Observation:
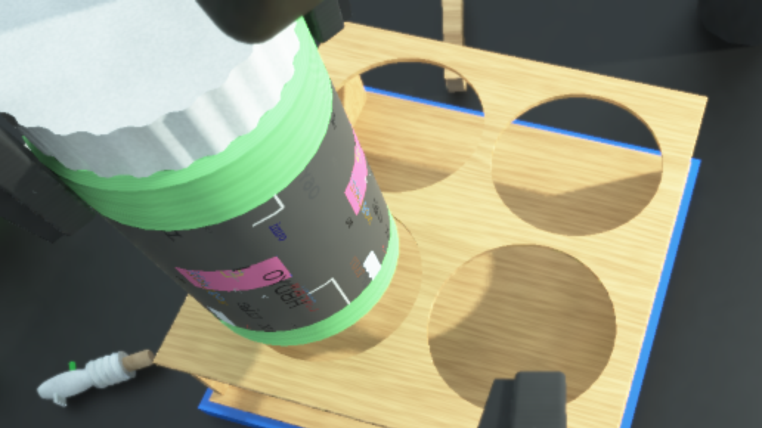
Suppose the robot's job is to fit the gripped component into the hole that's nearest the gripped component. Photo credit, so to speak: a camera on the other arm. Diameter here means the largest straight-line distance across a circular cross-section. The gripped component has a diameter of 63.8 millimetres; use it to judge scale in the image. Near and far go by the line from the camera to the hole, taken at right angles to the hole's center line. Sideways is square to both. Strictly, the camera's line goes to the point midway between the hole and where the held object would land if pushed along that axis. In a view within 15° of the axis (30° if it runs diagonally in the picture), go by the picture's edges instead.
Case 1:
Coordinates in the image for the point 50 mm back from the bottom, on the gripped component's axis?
[225, 152]
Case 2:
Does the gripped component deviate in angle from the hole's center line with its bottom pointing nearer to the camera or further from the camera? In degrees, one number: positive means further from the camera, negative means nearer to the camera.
-1
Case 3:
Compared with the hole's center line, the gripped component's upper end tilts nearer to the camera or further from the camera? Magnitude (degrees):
Further, 1 degree
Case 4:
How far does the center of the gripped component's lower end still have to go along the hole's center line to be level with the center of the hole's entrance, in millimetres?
21.5 mm
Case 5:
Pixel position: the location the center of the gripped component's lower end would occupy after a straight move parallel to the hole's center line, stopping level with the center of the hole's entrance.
[324, 290]
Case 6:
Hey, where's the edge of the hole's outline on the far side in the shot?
[288, 214]
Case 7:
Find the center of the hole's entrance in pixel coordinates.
[330, 277]
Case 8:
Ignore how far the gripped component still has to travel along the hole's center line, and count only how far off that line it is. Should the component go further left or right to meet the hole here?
right
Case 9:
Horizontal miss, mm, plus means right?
-4.3 mm
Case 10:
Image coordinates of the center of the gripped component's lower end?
[302, 258]
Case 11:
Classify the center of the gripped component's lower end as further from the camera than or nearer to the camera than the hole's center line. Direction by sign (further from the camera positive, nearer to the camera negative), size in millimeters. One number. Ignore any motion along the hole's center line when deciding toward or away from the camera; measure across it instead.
-3.7
